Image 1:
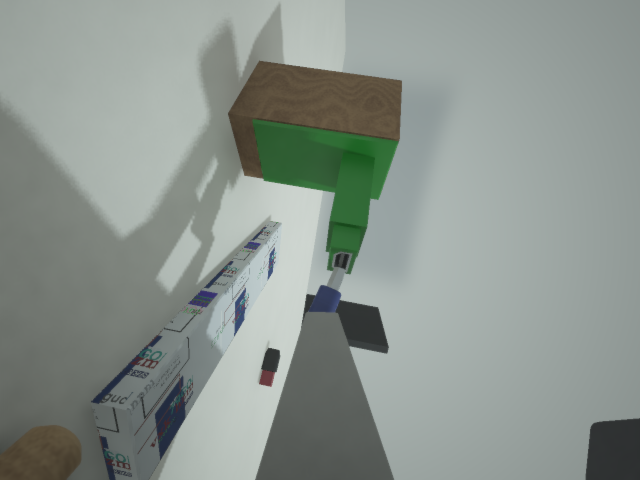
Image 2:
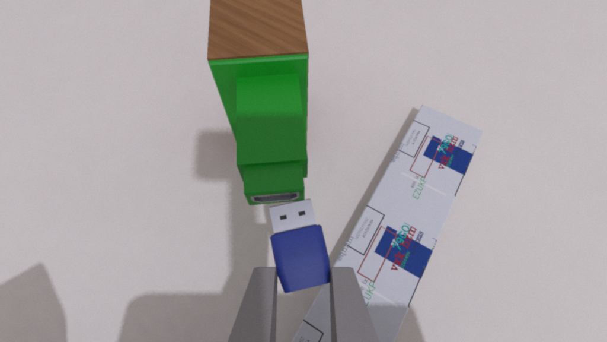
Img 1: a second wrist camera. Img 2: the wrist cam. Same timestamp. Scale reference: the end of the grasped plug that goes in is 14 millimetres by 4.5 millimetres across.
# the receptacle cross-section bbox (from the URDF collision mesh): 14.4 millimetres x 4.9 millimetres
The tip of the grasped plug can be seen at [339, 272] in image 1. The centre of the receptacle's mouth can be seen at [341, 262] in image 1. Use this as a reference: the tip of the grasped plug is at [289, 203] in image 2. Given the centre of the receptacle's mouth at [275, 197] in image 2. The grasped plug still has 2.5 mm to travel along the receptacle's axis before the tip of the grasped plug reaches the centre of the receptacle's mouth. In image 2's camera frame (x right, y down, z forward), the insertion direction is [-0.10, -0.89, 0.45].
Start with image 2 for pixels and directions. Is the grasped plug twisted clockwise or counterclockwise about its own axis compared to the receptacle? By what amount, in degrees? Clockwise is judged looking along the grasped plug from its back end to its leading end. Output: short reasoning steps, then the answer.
Across its leading end, its midline runs from [269, 207] to [310, 199]
Matched to the receptacle, that would run from [269, 207] to [310, 199]
So it's rolled about 0°
=> 0°
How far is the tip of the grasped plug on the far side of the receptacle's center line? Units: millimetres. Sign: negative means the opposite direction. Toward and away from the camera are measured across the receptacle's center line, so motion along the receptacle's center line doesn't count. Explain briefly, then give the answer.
Image 2: leading end at [289, 203], receptacle at [275, 197]
Image 1: leading end at [339, 272], receptacle at [341, 262]
Let g be the gap along the axis, d the offset away from image 2's camera, and s the offset to the right in image 2
s ≈ 4.6 mm
In image 2 it looks 2.2 mm out along the axis: 0.93 g + 0.38 d - 0.01 s = 2.2
In image 1 it looks -0.1 mm across the axis (right is positive): -1.0 d - 0.07 s = -0.1
Solving: g = 2.5 mm, d = -0.2 mm
=> -0.2
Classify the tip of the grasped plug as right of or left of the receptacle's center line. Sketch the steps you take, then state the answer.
Leading end at [289, 203], receptacle at [275, 197]
Gap along the axis ≈ 2.5 mm
Pushed straight in, it lands at [289, 196]
Its miss has a component of 13.7 px right
Scale that way ≈ 2.96 px/mm
Offset = 13.7 / 2.96 = 4.6 mm
=> Right
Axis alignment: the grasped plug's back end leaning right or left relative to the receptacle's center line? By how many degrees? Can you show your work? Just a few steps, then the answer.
Leading end at [289, 203]
20 mm back along its center line: [302, 264]
If it were straight, that would be at [294, 264]
The difference has a component of 8.3 px right
At about 3.18 px/mm, that's 8.3 / 3.18 = 2.6 mm
Its back end leans asin(2.6 / 20) = 7° that way, so its leading end points left
=> 7° right
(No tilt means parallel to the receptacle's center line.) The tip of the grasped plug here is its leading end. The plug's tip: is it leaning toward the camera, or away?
toward
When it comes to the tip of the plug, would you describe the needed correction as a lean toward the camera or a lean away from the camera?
Away
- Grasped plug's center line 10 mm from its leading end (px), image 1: [329, 295]
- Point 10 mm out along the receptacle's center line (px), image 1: [337, 285]
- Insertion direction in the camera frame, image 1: [0.18, -0.83, 0.52]
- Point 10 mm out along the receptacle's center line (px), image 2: [277, 226]
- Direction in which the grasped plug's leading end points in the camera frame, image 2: [-0.21, -0.95, 0.22]
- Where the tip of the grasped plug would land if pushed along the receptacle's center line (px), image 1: [340, 267]
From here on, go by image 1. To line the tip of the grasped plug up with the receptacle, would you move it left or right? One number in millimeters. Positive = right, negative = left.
+0.1
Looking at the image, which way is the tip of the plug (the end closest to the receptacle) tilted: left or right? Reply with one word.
right
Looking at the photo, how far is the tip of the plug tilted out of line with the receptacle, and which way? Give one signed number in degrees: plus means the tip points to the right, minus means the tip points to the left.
14°
